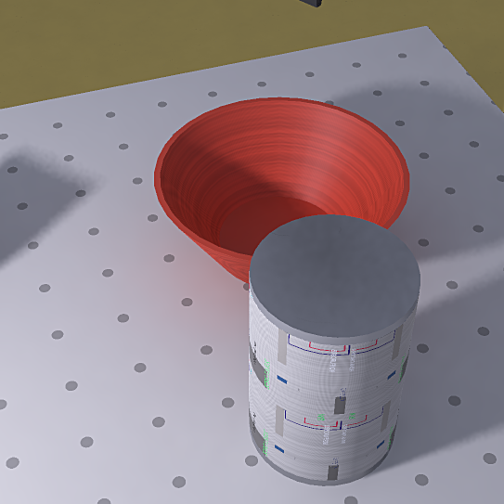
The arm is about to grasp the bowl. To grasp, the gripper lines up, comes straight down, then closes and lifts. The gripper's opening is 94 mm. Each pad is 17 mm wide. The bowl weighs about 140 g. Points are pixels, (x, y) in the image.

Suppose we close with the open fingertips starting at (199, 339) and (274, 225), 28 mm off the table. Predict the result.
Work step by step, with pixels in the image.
Way in: clear.
The fingers overlap it by 26 mm from their tips.
Width at the pads: 21 mm
Once gripped, the pads press on it about 30° from head-on.
Weight: about 140 g
Center of mass: (280, 212), 62 mm horizontally from the middle of where it's gripped
That's more twist than the pads can resist.
Answer: It swings in the fingers, since they grip too far from its center of mass.
